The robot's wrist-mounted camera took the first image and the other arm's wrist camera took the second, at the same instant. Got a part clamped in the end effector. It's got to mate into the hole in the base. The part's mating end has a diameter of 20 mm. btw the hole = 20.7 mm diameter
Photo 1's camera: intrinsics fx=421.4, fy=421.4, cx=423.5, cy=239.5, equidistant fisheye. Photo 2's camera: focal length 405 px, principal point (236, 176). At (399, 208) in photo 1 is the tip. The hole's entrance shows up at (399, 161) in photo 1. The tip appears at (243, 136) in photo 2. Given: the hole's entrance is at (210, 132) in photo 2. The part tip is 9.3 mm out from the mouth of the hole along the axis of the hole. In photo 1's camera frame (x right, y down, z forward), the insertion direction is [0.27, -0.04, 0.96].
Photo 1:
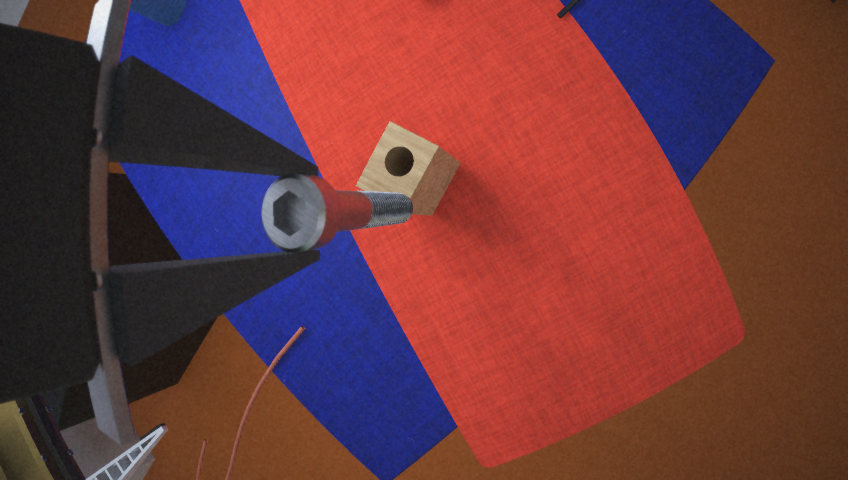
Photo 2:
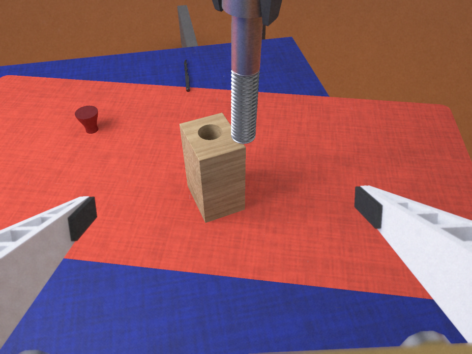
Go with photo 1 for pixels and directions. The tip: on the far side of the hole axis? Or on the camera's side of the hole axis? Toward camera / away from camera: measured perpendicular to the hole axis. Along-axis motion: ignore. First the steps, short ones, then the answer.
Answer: Photo 1: tip at (399, 208), hole at (399, 161)
Photo 2: tip at (243, 136), hole at (210, 132)
Let g be the gap along the axis, d the offset away from photo 1's camera, and s the offset downward in photo 1
s ≈ 29.8 mm
In photo 1 it looks -12.1 mm out along the axis: 0.35 g + 0.93 d - 0.14 s = -12.1
In photo 2 it looks -4.7 mm out along the axis: 0.78 g - 0.33 d - 0.54 s = -4.7
Solving: g = 9.5 mm, d = -12.1 mm
Answer: camera's side
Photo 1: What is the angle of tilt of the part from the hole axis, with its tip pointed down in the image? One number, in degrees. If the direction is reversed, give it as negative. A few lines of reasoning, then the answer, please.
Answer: Tip at (399, 208)
50 mm back along its center line: (366, 209)
If it were straight, that would be at (368, 205)
The difference has a component of 5.1 px down in the image
At about 1.87 px/mm, that's 5.1 / 1.87 = 2.7 mm
Its rear end leans asin(2.7 / 50) = 3° that way, so its tip points up in the image
Answer: -3
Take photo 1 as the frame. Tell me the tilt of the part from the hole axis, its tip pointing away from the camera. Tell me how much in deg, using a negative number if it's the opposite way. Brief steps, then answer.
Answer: If it were straight, the part would be seen about 19° from end-on
It's seen about 21° from end-on
Its rear end leans 21 - 19 = 2° away from the camera, so its tip points towards the camera
Answer: -2
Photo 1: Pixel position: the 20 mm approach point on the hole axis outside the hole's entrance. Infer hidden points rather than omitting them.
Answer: (388, 156)
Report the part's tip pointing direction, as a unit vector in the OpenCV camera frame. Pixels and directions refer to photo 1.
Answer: [0.30, -0.09, 0.95]
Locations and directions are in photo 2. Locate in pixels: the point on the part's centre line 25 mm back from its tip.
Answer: (244, 111)
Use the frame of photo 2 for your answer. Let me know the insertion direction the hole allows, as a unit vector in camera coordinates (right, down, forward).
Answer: [0.01, 0.70, 0.71]
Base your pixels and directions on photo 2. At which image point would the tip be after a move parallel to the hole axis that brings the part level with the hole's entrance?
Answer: (243, 144)
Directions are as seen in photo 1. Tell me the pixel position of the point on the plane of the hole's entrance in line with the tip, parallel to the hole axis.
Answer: (403, 208)
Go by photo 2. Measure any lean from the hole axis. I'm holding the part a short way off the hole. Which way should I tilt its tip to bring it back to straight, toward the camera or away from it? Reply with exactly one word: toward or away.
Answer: toward
